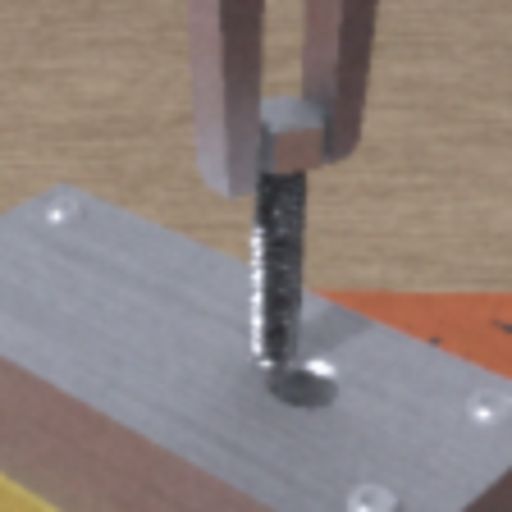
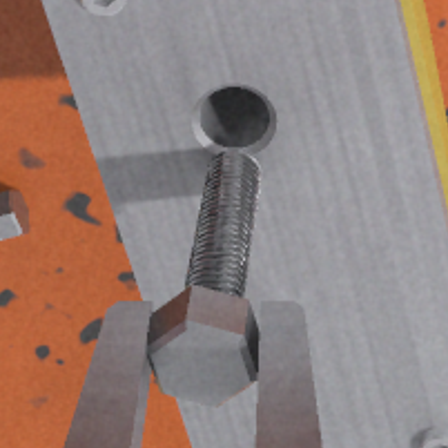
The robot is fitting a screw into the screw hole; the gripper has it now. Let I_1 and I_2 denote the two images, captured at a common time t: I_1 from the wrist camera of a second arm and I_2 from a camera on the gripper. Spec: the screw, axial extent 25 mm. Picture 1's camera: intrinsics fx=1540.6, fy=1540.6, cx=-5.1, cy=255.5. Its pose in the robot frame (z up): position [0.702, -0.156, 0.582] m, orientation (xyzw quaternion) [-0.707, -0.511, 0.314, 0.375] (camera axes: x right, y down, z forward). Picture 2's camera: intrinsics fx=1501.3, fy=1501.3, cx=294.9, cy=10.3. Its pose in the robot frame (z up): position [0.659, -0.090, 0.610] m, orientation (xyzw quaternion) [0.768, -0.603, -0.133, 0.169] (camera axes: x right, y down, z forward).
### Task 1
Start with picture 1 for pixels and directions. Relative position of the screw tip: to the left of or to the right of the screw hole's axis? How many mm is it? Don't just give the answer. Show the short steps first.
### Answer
Leading end at (273, 356), screw hole at (306, 383)
Gap along the axis ≈ 0.4 mm
Pushed straight in, it lands at (273, 359)
Its miss has a component of 33.4 px left
Scale that way ≈ 10.61 px/mm
Offset = 33.4 / 10.61 = 3.1 mm
Answer: Left, 3.1 mm

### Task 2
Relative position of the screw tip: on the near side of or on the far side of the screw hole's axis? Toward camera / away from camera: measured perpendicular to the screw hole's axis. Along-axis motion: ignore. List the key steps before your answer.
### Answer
Picture 1: leading end at (273, 356), screw hole at (306, 383)
Picture 2: leading end at (235, 170), screw hole at (234, 121)
Let g be the gap along the axis, d the offset away from picture 1's camera, and s the offset to the right in picture 1
s ≈ -3.1 mm
In picture 1 it looks 2.4 mm out along the axis: 0.81 g + 0.59 d + 0.01 s = 2.4
In picture 2 it looks 0.4 mm across the axis (right is positive): -0.59 d - 0.81 s = 0.4
Solving: g = 0.4 mm, d = 3.6 mm
Answer: Far side

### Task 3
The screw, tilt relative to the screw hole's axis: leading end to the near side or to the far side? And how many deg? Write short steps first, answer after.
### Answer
If it were straight, the screw would be seen about 55° from end-on
It's seen about 61° from end-on
Its back end leans 61 - 55 = 6° to the far side, so its leading end points to the near side
Answer: Near side, 6°
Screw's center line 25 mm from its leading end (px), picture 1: (282, 113)
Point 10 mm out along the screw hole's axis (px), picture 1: (310, 295)
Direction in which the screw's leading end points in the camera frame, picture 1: [0.05, 0.90, 0.43]
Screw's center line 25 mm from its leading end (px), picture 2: (201, 366)
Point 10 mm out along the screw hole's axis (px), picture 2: (229, 180)
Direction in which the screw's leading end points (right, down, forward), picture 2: [0.07, -0.50, 0.87]
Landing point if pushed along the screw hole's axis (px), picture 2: (235, 168)
